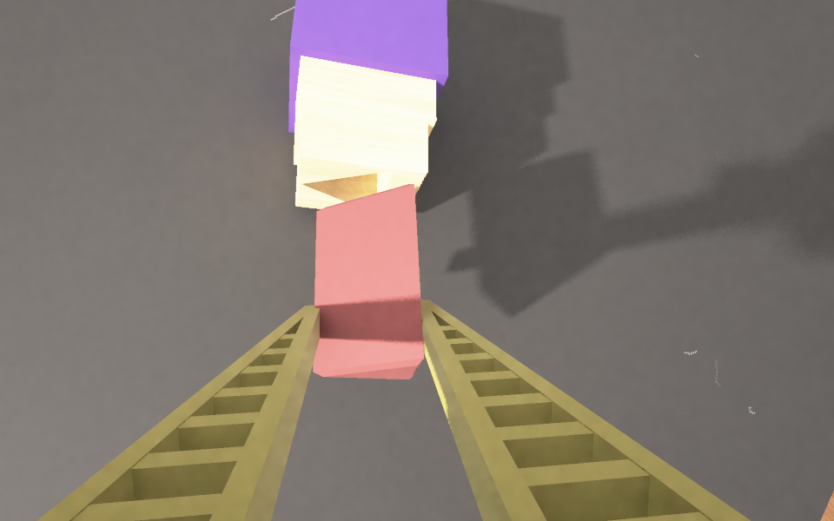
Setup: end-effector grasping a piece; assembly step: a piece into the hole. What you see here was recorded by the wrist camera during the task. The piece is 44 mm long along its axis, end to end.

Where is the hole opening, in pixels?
[357, 190]
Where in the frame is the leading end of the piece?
[379, 206]
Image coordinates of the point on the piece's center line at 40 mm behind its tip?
[383, 357]
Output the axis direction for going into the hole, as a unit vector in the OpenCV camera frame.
[0.01, -0.94, 0.35]
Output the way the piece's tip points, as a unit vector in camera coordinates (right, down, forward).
[-0.05, -0.94, 0.35]
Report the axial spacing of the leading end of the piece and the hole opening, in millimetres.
12.6 mm
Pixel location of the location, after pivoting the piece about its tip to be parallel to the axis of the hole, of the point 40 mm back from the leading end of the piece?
[373, 357]
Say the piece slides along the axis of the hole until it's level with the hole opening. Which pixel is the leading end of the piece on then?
[380, 165]
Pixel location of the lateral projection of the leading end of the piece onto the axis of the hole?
[355, 228]
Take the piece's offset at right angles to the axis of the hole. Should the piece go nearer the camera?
No
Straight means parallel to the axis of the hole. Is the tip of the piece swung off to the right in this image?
No.
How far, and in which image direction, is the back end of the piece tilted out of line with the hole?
3.2° to the right
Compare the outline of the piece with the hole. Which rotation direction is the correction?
Clockwise
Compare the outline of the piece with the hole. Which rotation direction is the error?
Counterclockwise
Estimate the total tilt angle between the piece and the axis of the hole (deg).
3.2°
